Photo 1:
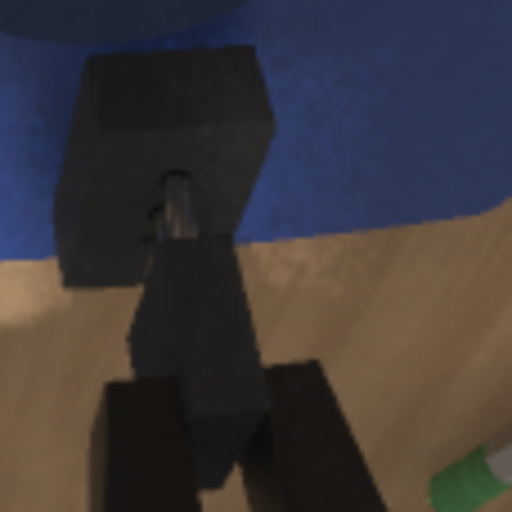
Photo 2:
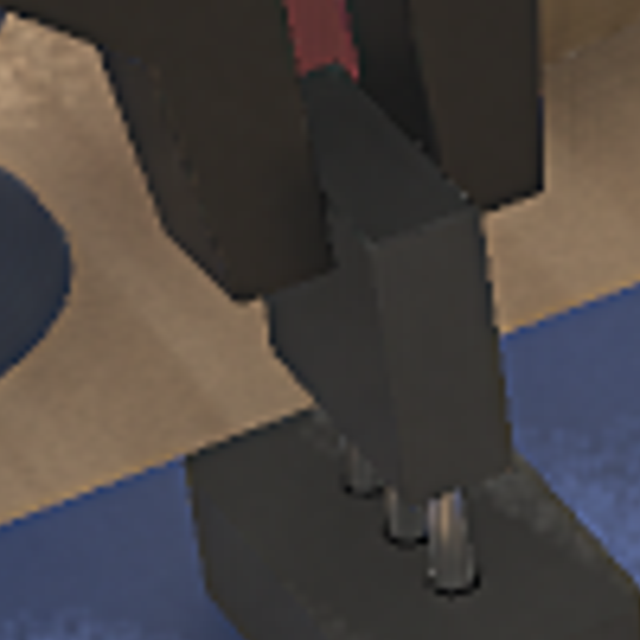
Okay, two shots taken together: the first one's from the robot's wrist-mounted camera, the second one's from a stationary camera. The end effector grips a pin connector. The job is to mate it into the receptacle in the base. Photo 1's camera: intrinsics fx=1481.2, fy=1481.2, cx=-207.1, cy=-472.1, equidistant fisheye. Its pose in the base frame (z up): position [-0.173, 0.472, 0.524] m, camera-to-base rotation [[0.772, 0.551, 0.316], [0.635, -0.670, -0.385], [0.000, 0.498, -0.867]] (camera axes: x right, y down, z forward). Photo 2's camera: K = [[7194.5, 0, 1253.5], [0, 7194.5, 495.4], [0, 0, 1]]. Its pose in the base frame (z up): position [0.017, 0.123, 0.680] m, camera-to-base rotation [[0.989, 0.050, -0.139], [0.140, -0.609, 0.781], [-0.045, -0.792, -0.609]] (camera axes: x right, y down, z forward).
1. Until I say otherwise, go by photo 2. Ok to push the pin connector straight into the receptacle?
Yes. It's lined up and straight, so slide it straight in.

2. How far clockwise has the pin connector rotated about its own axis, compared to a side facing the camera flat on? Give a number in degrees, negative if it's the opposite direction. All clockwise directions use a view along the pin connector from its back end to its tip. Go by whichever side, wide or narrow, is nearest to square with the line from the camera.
-21

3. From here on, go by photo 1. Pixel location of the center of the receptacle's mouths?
(164, 212)

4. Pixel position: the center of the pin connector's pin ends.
(162, 215)

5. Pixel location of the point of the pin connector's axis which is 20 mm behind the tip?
(201, 413)

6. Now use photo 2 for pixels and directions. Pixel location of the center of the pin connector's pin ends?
(410, 528)

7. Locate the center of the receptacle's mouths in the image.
(411, 528)

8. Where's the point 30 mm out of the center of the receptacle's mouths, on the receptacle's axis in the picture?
(341, 49)

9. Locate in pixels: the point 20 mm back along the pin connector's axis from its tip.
(363, 214)

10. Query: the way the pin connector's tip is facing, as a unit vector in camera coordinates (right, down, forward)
[0.05, 0.79, 0.61]

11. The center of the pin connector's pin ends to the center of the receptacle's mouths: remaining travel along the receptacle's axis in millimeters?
0 mm

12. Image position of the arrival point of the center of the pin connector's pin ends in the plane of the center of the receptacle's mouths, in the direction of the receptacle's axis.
(410, 531)

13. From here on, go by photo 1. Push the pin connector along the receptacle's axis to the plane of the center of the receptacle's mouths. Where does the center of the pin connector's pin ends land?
(162, 213)
